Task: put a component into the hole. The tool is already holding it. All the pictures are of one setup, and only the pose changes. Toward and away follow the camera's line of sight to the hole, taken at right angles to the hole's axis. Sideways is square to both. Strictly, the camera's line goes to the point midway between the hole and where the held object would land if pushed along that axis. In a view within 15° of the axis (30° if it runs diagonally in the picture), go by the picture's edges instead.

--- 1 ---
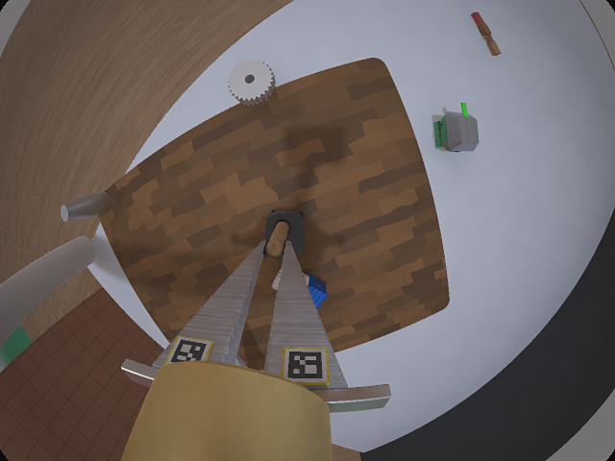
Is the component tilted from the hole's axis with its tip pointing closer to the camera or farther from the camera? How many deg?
0°
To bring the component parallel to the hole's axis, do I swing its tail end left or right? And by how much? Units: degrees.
0°
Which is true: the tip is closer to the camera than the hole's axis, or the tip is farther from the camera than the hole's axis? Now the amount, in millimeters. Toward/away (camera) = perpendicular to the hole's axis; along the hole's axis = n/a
0.8 mm closer
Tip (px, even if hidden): (282, 227)
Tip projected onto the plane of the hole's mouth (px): (282, 226)
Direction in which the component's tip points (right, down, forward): [-0.01, -0.27, 0.96]

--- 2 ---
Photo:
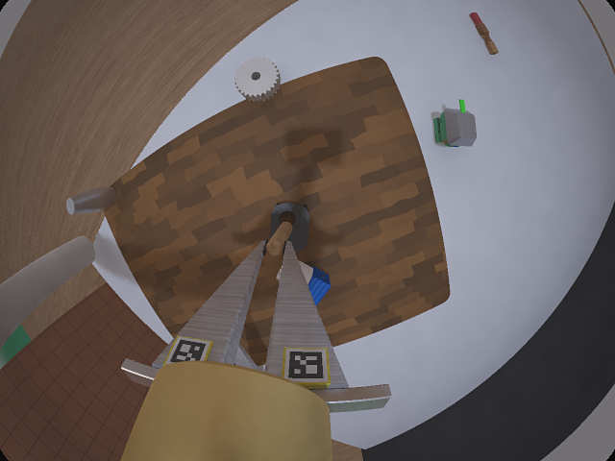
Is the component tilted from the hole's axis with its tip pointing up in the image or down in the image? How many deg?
0°
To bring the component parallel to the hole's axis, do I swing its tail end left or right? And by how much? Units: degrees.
4° right
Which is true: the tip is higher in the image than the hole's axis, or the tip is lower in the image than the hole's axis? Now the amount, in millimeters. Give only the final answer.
5.2 mm lower
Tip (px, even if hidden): (286, 227)
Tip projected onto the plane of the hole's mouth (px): (287, 224)
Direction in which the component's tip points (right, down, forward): [0.06, -0.27, 0.96]

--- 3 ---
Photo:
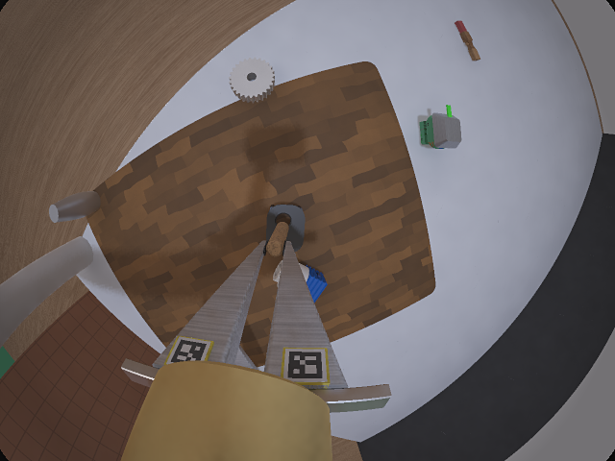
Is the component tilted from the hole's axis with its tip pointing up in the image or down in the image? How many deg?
0°
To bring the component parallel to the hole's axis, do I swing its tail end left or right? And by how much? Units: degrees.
7° right
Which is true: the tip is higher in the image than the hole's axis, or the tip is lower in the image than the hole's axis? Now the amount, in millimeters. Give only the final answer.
3.5 mm lower
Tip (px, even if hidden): (282, 227)
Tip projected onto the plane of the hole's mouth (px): (282, 224)
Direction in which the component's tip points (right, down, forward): [-0.01, -0.27, 0.96]

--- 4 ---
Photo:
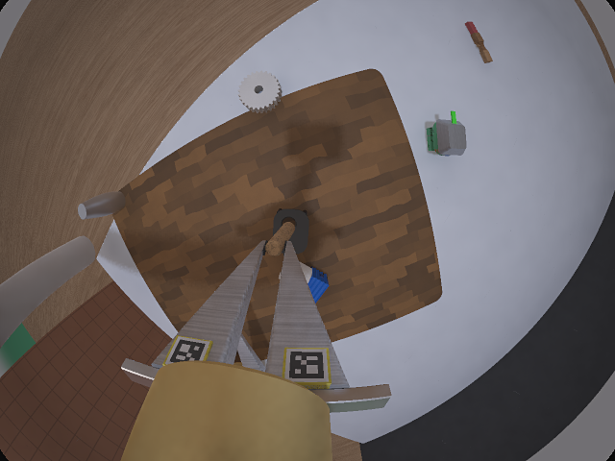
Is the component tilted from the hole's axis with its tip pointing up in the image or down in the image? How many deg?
1° down
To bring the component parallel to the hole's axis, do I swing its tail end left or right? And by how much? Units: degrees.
7° right
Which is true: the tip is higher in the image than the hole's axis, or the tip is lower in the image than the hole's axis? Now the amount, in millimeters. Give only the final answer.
4.4 mm higher
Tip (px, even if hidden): (288, 227)
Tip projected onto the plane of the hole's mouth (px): (290, 220)
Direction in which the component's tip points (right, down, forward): [0.11, -0.26, 0.96]
